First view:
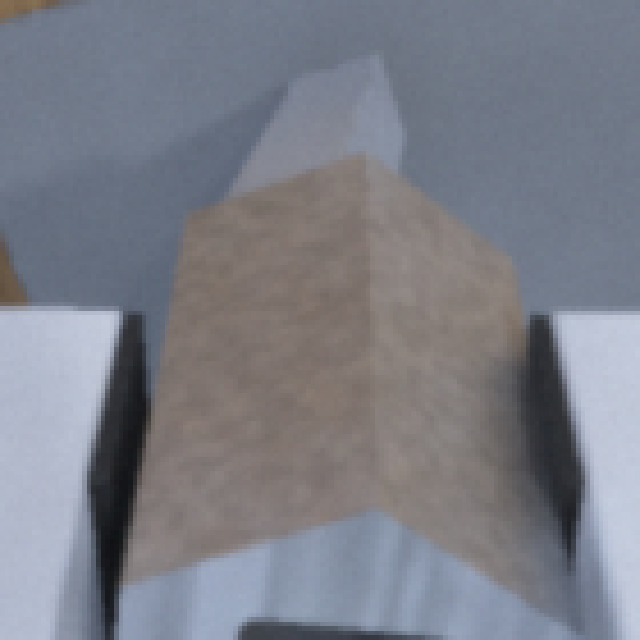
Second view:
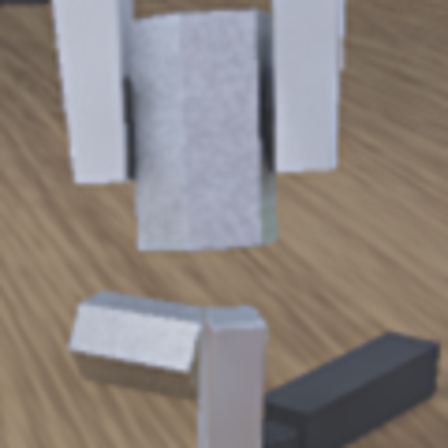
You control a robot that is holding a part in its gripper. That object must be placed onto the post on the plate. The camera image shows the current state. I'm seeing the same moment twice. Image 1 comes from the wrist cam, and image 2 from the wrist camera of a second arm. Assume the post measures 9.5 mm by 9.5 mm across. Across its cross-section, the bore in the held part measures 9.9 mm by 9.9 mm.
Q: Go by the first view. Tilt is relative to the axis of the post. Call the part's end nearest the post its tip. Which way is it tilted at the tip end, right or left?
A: left

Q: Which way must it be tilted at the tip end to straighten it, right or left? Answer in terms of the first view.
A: right

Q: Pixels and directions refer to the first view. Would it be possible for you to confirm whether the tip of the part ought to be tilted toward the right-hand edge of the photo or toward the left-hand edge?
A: It ought to be tilted toward the right-hand edge.

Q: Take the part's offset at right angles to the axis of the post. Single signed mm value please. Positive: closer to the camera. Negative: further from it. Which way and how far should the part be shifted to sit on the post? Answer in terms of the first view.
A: -2

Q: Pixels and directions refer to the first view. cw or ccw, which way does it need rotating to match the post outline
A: ccw

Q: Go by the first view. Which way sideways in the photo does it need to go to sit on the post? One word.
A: left

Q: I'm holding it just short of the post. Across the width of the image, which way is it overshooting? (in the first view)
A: To the right.

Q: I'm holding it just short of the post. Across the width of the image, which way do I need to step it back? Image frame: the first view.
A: To the left.

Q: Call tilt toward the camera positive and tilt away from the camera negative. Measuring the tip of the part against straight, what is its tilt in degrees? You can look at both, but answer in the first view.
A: +10°

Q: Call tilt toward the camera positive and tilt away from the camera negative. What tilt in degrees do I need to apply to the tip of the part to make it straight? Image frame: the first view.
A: -10°
